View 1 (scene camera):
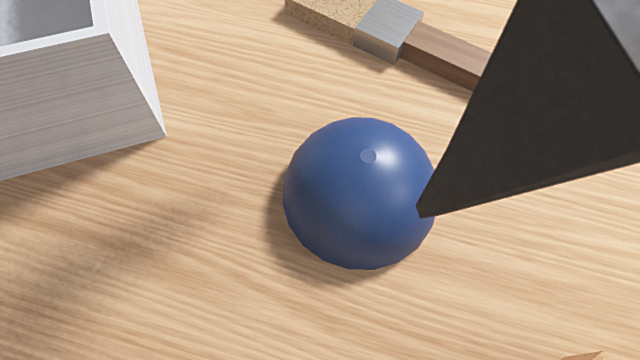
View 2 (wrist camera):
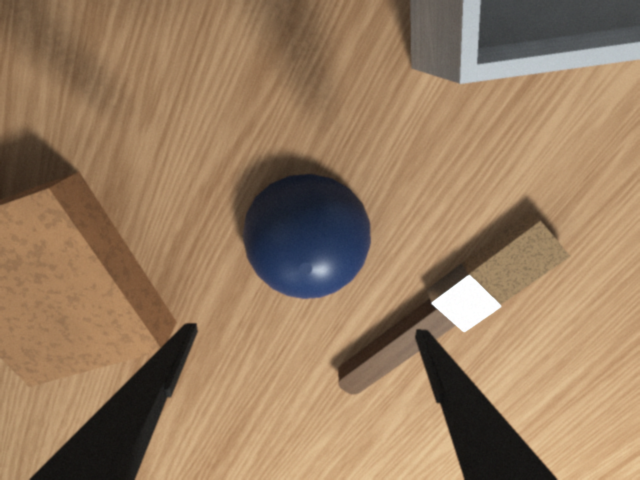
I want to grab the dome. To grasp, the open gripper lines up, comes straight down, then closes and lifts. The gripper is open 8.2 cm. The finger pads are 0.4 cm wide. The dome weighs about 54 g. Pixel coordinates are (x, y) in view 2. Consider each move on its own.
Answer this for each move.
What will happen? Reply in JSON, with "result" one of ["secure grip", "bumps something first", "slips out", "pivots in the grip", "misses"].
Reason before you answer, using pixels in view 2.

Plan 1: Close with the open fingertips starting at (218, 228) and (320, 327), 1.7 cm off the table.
Way in: clear.
The fingers overlap it by 0.8 cm from their tips.
They meet a corner or a slope.
That's too steep for friction to hold.
Answer: {"result": "slips out"}

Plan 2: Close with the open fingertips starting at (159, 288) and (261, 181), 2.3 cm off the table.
Way in: clear.
Between the pads: nothing. They close 1.3 cm to the side of it.
Answer: {"result": "misses"}
